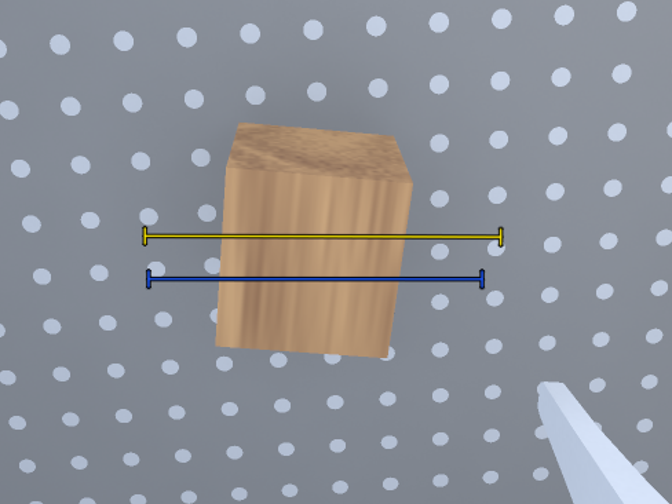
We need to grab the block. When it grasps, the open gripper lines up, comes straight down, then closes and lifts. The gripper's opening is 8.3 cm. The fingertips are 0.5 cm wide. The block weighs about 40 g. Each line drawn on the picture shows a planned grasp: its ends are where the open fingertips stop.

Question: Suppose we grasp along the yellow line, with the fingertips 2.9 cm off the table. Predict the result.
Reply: It's held firmly, and lifts cleanly.
